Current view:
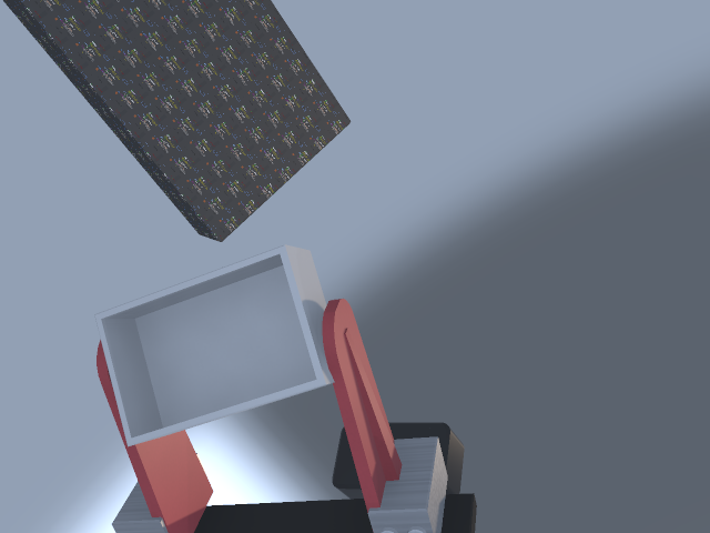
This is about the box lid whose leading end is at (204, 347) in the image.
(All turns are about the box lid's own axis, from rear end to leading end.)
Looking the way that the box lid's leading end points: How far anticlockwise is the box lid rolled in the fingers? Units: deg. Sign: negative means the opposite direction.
-12

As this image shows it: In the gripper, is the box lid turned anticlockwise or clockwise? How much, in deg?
12 degrees anticlockwise

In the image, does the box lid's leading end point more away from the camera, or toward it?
toward

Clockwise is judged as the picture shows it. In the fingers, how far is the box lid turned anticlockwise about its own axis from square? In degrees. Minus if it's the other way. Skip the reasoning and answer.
+12
